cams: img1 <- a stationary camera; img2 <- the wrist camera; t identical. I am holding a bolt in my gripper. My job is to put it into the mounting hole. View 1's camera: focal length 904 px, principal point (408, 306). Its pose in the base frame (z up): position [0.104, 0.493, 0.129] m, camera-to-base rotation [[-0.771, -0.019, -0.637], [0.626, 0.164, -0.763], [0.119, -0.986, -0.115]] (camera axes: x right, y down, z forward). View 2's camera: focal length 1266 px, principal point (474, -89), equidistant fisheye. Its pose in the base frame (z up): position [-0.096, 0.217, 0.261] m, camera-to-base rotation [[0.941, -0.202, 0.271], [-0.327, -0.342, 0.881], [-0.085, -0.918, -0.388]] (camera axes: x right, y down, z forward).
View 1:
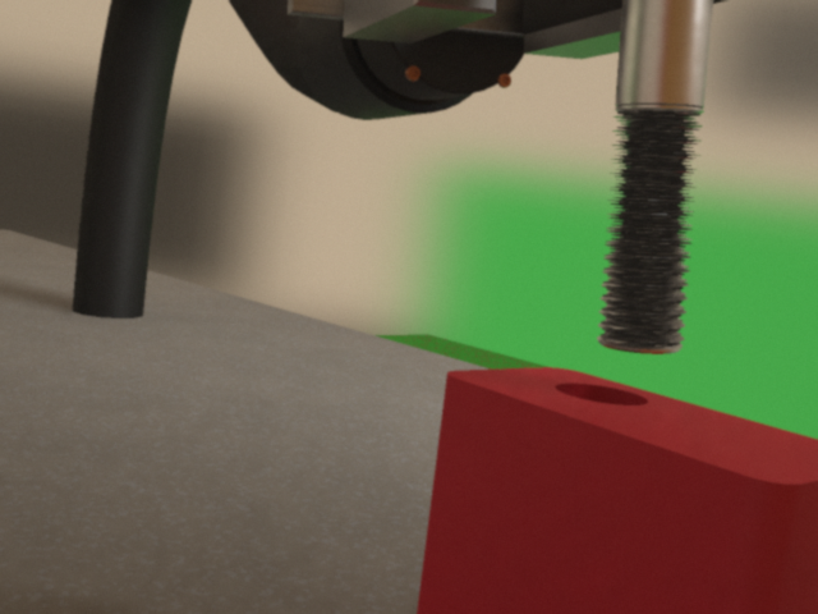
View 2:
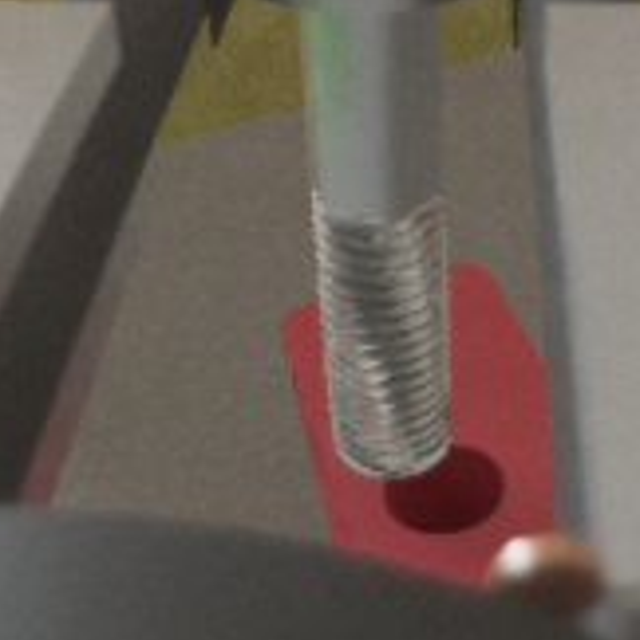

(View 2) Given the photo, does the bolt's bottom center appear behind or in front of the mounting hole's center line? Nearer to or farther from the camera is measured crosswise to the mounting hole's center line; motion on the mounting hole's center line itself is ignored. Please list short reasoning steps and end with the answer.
View 2: bottom at (391, 440), mounting hole at (444, 488)
View 1: bottom at (639, 346), mounting hole at (601, 393)
Let g be the gap along the axis, d the offset away from view 2's camera, and s the offset to the right in view 2
s ≈ -7.4 mm
In view 2 it looks 9.6 mm out along the axis: 0.66 g + 0.75 d + 0.02 s = 9.6
In view 1 it looks 12.4 mm out along the axis: 0.98 g - 0.13 d - 0.12 s = 12.4
Solving: g = 12.1 mm, d = 2.4 mm
=> behind
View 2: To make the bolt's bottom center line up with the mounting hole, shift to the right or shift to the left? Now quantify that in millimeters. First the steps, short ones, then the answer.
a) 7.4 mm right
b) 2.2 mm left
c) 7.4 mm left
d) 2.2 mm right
Bottom at (391, 440), mounting hole at (444, 488)
Gap along the axis ≈ 12.0 mm
Pushed straight in, it lands at (400, 485)
Its miss has a component of 42.4 px to the left
Scale that way ≈ 5.75 px/mm
Offset = 42.4 / 5.75 = 7.4 mm
=> a
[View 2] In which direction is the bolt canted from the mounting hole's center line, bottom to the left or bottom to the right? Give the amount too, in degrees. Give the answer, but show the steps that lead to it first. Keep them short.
Bottom at (391, 440)
50 mm back along its center line: (379, 206)
If it were straight, that would be at (350, 208)
The difference has a component of 28.9 px to the right
At about 6.84 px/mm, that's 28.9 / 6.84 = 4.2 mm
Its top leans asin(4.2 / 50) = 5° that way, so its bottom points to the left
=> left, 5°
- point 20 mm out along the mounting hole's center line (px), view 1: (613, 309)
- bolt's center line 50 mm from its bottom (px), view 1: (657, 128)
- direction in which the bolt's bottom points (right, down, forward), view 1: [-0.04, 0.99, 0.15]
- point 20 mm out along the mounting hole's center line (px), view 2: (431, 411)
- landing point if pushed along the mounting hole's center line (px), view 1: (631, 396)
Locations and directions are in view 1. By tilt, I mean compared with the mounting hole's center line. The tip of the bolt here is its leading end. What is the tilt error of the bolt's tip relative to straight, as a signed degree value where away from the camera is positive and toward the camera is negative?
+3°
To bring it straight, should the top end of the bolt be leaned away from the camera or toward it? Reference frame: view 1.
Lean it 3 degrees away from the camera.
